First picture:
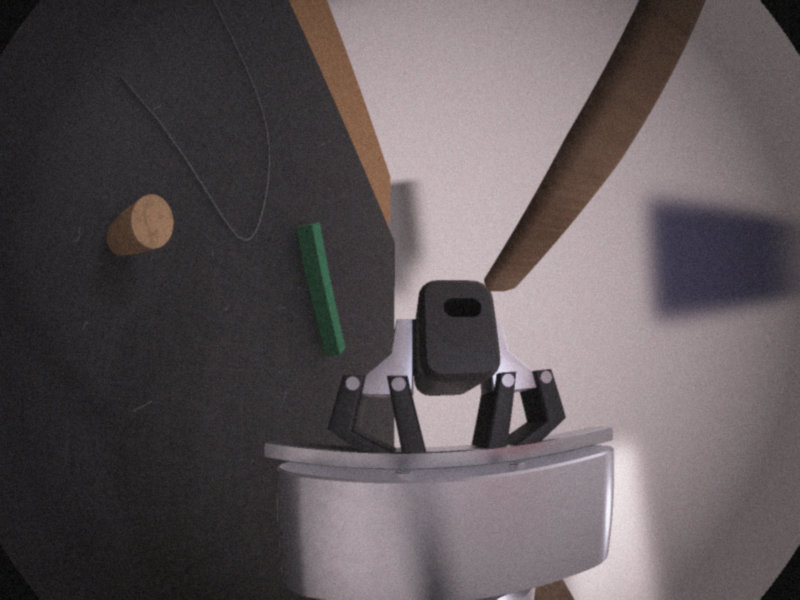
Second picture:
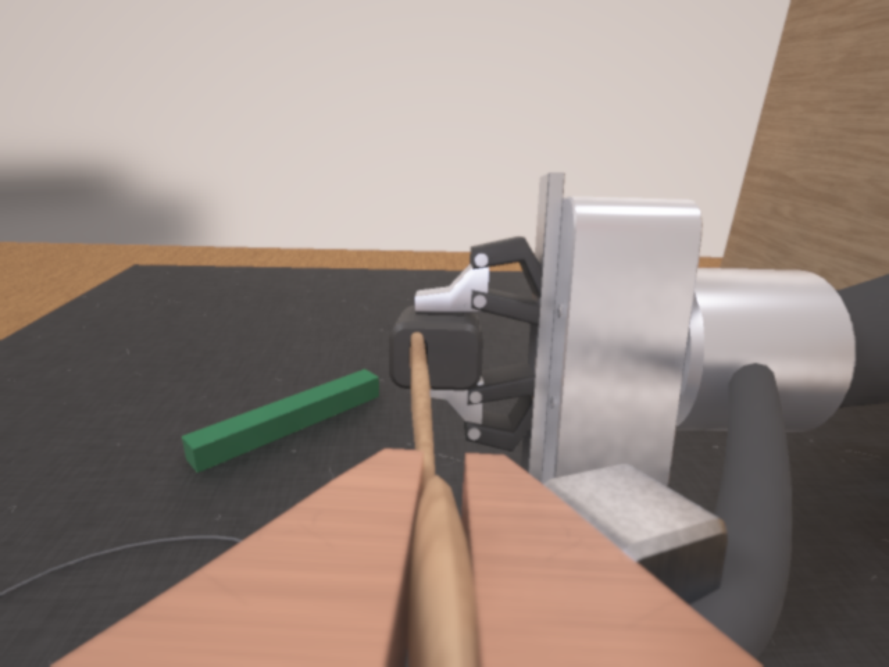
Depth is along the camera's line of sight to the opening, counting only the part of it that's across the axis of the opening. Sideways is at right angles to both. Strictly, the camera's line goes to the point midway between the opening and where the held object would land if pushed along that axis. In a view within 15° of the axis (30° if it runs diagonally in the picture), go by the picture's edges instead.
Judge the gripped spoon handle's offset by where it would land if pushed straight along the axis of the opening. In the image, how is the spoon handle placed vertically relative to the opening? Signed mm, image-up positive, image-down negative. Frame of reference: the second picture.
+7 mm
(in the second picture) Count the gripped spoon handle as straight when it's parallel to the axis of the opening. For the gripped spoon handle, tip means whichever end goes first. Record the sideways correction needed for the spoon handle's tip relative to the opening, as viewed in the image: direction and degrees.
Right, 5°
